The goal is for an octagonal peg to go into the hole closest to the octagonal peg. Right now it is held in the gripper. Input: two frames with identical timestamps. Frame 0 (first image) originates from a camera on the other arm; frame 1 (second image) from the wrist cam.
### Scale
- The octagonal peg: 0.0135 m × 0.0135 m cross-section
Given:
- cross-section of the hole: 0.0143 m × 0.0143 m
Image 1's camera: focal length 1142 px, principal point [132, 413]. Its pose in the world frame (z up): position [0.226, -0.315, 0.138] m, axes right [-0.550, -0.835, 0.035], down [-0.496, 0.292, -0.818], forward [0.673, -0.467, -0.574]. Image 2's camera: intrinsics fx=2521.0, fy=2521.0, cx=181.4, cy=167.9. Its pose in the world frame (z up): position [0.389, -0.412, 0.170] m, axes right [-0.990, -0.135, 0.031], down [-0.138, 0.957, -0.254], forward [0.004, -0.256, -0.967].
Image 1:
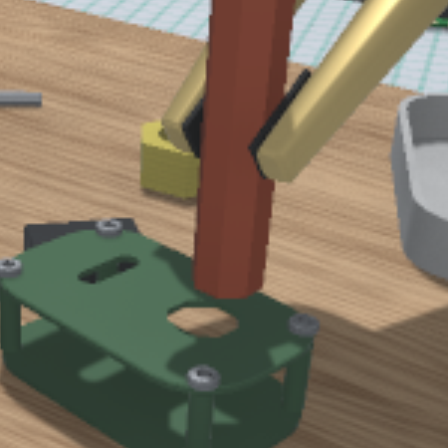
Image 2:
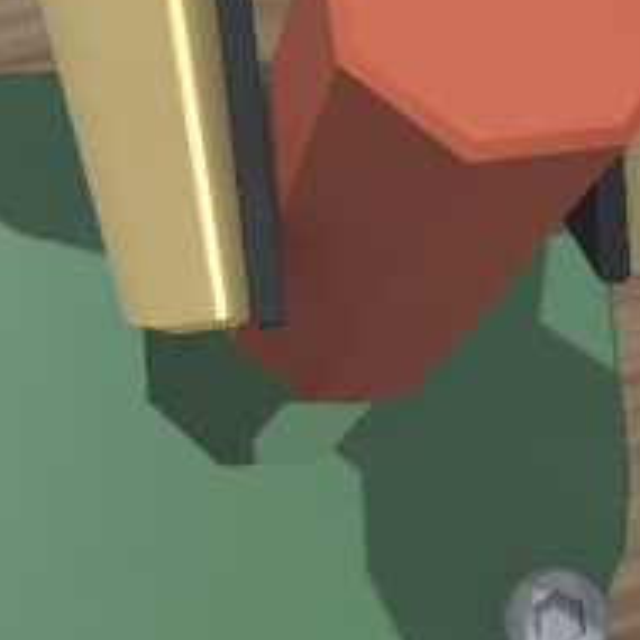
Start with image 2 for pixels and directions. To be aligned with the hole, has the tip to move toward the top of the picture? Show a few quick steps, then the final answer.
Tip at [341, 282], hole at [263, 345]
Gap along the axis ≈ 9.2 mm
Pushed straight in, it lands at [327, 314]
Its miss has a component of 31.5 px toward the top of the picture
Scale that way ≈ 16.3 px/mm
Offset = 31.5 / 16.3 = 1.9 mm
Answer: no
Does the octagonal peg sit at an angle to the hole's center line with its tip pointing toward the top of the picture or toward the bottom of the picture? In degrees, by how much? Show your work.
Tip at [341, 282]
50 mm back along its center line: [482, 29]
If it were straight, that would be at [464, 4]
The difference has a component of 24.9 px toward the bottom of the picture
At about 25.25 px/mm, that's 24.9 / 25.25 = 1.0 mm
Its upper end leans asin(1.0 / 50) = 1° that way, so its tip points toward the top of the picture
Answer: up, 1°
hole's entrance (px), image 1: [203, 318]
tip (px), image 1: [227, 283]
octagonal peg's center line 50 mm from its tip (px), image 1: [249, 29]
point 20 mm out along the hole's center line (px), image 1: [210, 228]
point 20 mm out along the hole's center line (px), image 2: [287, 275]
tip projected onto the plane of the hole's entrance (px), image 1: [223, 323]
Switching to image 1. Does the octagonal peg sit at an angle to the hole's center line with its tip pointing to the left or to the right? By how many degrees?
0°
